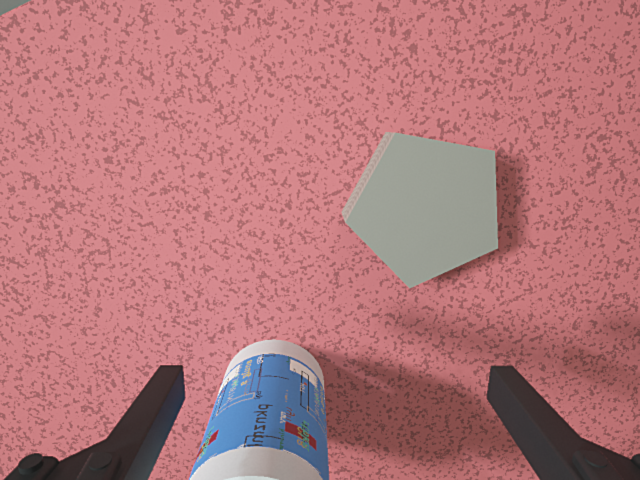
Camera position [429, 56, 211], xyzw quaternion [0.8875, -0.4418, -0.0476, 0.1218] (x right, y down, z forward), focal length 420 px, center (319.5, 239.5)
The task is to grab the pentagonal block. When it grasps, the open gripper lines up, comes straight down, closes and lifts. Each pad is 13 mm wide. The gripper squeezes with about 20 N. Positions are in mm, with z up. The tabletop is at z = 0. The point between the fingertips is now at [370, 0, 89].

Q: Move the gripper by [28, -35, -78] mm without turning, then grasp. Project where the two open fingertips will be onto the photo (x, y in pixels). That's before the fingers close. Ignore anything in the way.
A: [317, 288] and [512, 289]

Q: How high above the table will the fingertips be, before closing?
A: 11 mm

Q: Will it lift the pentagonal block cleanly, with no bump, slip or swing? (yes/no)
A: no

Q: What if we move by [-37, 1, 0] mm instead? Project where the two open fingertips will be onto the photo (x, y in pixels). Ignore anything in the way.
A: [121, 456] and [412, 455]

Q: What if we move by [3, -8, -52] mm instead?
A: [237, 319] and [459, 320]

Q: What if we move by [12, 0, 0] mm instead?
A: [205, 355] and [514, 356]
